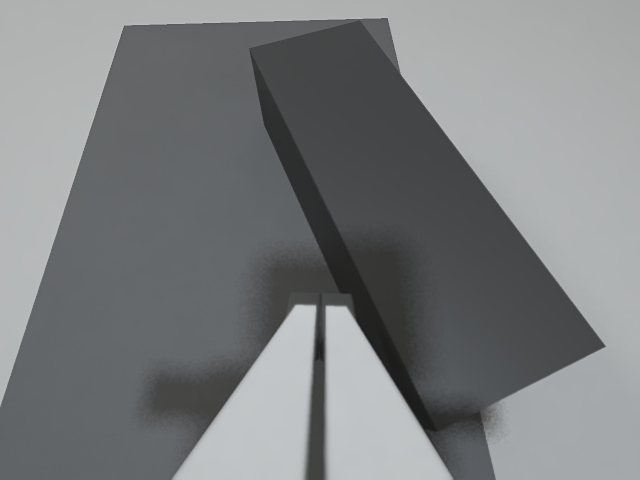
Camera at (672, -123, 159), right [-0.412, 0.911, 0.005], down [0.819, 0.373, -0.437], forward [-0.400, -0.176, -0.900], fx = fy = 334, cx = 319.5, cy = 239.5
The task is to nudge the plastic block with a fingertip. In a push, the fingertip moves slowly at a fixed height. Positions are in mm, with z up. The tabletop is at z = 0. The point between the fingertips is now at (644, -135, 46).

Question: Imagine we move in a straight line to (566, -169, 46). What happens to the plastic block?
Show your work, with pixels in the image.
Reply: The push goes from (321, 302) to (321, 119).
In the image, it goes mostly up.
The center of mass is at (376, 198). Projected to the push's height, it's at (384, 170).
The push's line passes left of the center of mass.
Pushing up, left of the center of mass, turns it clockwise.
Answer: It slides, and turns clockwise by about 10° (seen from above).

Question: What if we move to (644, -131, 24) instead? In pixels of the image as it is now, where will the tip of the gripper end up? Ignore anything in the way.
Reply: (328, 322)

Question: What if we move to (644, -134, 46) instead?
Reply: (323, 303)

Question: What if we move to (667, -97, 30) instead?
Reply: (394, 421)
